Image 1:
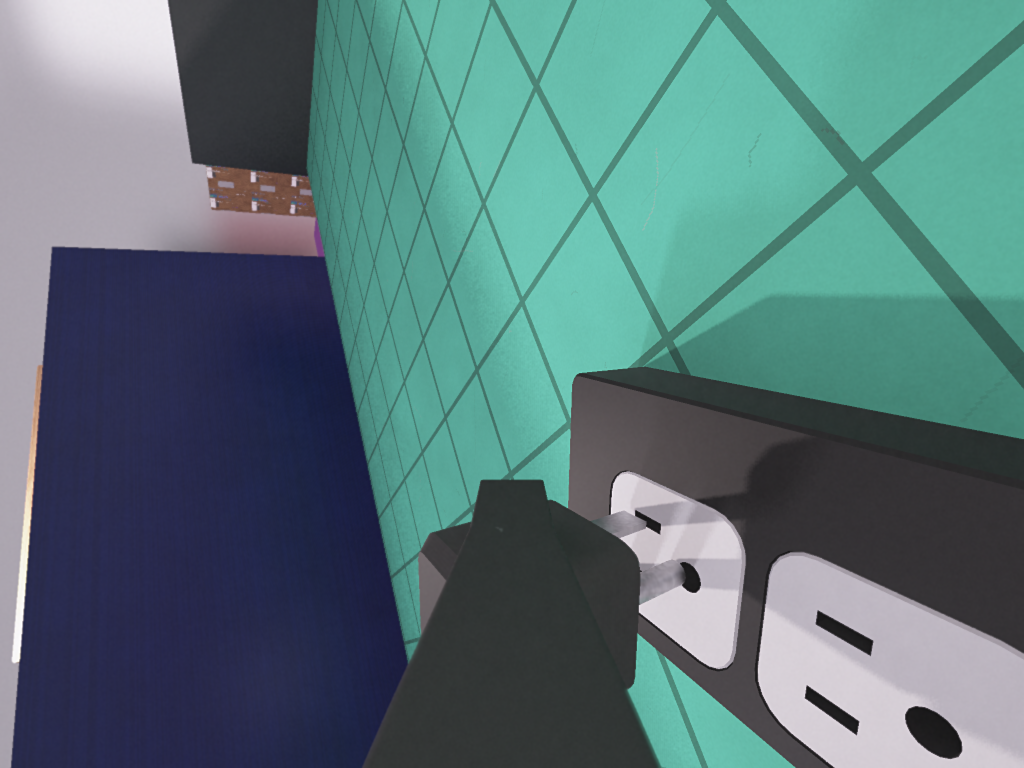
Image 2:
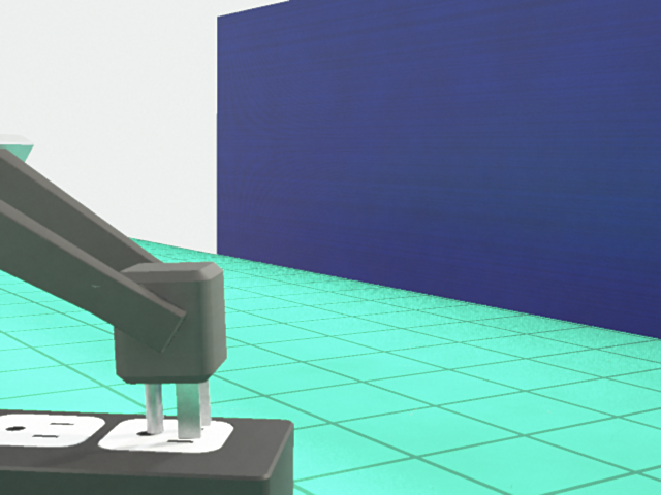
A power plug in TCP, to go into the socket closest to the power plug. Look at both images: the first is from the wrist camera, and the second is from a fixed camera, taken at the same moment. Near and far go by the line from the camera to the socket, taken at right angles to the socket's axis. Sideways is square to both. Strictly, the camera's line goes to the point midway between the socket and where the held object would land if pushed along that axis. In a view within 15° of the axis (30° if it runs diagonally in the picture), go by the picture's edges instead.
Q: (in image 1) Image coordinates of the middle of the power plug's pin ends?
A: (653, 557)
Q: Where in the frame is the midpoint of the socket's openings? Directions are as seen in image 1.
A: (664, 562)
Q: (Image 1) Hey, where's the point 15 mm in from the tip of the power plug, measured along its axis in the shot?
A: (598, 580)
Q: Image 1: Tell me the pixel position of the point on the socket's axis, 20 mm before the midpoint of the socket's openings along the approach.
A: (584, 592)
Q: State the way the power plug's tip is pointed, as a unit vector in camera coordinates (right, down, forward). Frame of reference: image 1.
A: [0.84, -0.10, 0.53]
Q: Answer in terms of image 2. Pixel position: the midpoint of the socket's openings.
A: (167, 434)
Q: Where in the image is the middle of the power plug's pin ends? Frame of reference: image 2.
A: (176, 432)
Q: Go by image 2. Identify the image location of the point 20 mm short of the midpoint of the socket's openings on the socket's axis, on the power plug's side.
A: (167, 362)
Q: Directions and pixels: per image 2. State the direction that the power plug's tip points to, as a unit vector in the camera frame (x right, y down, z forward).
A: [0.03, 0.99, 0.10]
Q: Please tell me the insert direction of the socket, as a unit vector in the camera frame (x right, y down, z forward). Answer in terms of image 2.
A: [-0.01, 1.00, 0.10]
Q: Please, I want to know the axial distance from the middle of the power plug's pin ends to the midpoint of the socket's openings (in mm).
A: 1 mm
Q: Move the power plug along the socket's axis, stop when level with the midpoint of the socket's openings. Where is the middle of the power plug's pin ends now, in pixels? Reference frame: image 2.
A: (176, 434)
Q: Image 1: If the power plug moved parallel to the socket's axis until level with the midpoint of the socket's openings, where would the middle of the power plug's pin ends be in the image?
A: (655, 557)
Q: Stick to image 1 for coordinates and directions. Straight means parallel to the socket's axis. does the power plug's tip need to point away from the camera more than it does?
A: no
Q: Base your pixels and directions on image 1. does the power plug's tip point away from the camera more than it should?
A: yes
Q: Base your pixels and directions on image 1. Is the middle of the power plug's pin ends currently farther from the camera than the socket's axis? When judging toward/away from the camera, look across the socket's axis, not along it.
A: yes
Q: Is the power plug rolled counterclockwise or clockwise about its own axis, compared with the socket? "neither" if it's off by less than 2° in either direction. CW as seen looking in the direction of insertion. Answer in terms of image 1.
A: neither
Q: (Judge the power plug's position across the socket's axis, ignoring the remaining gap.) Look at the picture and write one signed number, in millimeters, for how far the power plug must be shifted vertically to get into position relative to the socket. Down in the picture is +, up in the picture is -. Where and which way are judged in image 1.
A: +2 mm
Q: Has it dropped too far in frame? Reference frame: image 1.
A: No
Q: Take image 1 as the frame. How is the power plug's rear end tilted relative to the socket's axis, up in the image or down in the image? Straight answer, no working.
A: down
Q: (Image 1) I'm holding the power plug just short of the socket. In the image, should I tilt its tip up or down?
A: Down
